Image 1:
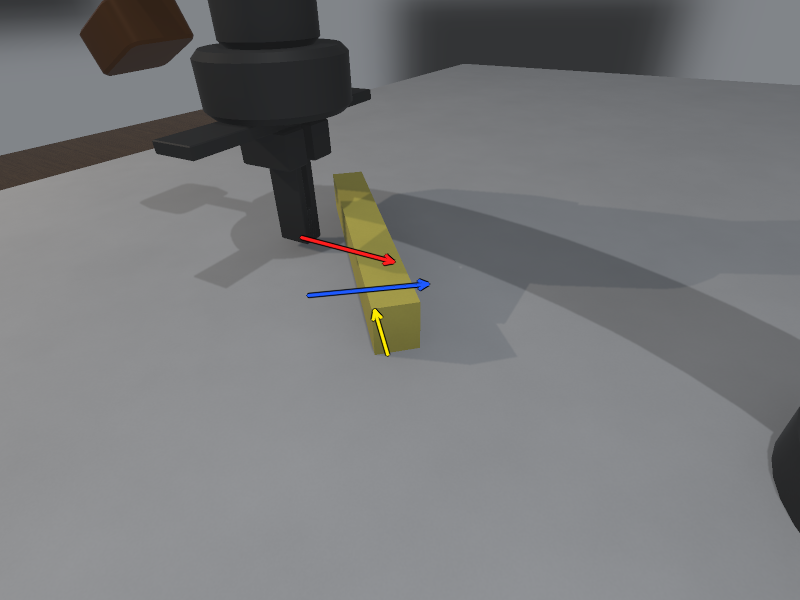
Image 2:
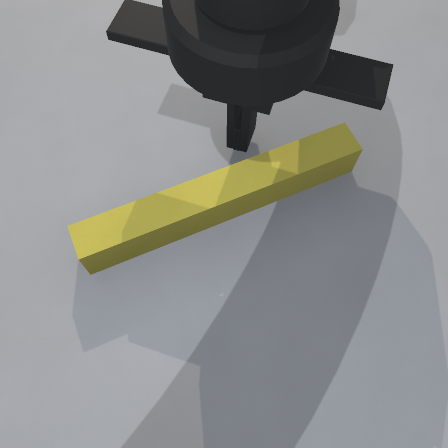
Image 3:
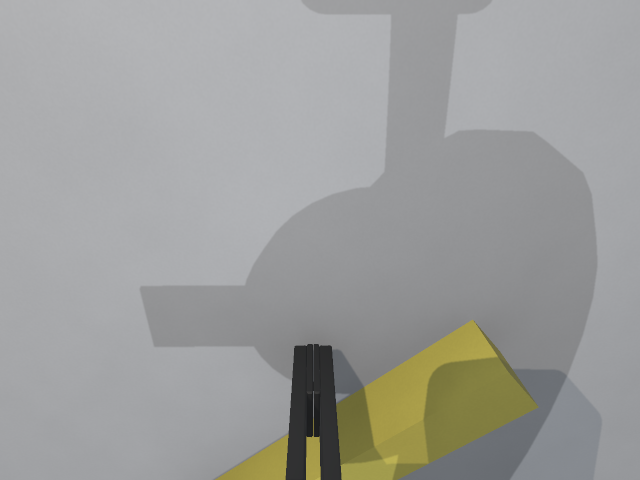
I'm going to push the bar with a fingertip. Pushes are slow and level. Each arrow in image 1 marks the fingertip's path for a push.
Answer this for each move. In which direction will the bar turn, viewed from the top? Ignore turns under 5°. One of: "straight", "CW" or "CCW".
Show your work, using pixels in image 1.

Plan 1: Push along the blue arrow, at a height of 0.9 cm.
Center of mass: (366, 241)
Path: (308, 295) to (427, 284)
Looking along the push, its line passes 4.4 cm right of the center of mass.
Pushing on the right turns it counterclockwise.
Answer: CCW
